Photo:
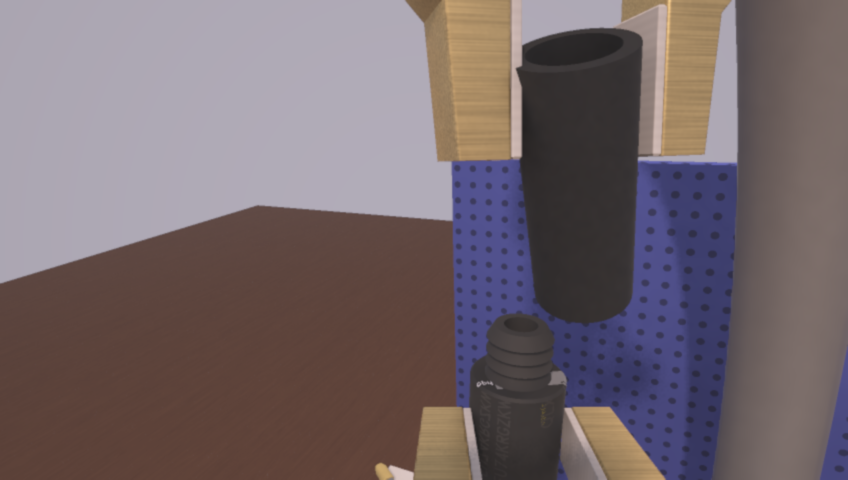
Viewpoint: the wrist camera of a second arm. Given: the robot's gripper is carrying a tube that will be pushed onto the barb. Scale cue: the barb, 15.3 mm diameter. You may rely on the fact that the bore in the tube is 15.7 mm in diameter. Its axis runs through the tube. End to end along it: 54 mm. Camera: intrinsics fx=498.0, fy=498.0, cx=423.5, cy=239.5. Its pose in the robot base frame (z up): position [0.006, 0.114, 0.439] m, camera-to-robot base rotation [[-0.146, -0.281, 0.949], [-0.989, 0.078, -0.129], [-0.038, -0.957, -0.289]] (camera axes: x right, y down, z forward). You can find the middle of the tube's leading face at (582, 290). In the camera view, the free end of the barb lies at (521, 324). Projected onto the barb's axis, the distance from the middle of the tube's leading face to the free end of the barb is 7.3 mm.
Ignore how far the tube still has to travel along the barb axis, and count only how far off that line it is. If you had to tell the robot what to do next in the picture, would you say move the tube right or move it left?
I'd say move it left.
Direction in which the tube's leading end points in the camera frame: [0.21, 0.79, 0.57]
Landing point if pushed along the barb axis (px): (579, 319)
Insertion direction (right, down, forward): [-0.01, 0.96, 0.28]

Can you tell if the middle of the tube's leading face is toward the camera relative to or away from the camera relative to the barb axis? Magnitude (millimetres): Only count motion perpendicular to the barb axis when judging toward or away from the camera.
Away, 6.5 mm

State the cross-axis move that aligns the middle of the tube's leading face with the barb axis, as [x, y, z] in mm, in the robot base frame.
[-0.8, 14.2, 0.6]
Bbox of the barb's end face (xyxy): [494, 313, 548, 336]
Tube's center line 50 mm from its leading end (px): (573, 73)
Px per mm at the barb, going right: 4.5

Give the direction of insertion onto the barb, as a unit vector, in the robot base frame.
[0.00, 0.04, -1.00]

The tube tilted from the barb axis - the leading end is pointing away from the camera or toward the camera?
Away

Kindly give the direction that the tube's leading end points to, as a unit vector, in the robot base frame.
[0.29, -0.22, -0.93]

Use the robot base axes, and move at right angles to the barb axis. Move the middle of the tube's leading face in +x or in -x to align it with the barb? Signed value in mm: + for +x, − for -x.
-0.8

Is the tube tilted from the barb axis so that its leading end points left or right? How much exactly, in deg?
Right, 7 degrees

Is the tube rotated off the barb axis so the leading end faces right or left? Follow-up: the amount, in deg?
Right, 7 degrees
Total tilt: 23 degrees
